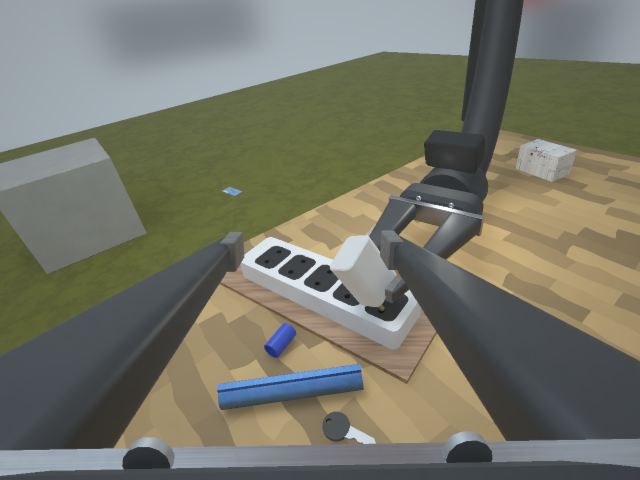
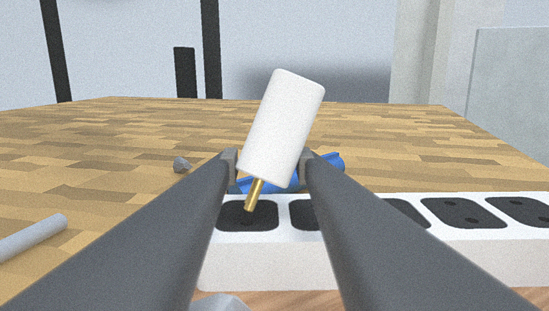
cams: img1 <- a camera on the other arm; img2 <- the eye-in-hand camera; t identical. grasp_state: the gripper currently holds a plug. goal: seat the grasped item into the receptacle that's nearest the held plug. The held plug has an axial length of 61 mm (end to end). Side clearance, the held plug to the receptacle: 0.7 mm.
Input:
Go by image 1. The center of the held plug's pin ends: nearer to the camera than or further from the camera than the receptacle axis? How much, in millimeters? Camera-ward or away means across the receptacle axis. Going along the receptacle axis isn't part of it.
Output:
1 mm further

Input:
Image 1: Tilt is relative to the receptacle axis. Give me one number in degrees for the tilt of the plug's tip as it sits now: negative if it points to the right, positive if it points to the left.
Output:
-27.6°

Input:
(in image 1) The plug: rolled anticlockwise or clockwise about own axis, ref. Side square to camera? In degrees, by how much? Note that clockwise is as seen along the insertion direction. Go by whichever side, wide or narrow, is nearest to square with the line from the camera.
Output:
34.1 degrees anticlockwise
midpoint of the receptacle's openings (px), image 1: (386, 303)
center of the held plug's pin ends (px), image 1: (387, 300)
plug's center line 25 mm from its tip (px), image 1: (372, 281)
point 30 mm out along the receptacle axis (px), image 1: (386, 277)
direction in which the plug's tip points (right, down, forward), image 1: [0.57, 0.68, 0.47]
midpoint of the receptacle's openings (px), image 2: (248, 213)
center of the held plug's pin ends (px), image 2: (248, 207)
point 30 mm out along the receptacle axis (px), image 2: (246, 151)
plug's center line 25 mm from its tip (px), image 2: (268, 157)
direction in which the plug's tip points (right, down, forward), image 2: [-0.37, 0.93, -0.04]
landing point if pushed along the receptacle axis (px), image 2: (248, 214)
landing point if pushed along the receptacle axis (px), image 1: (387, 302)
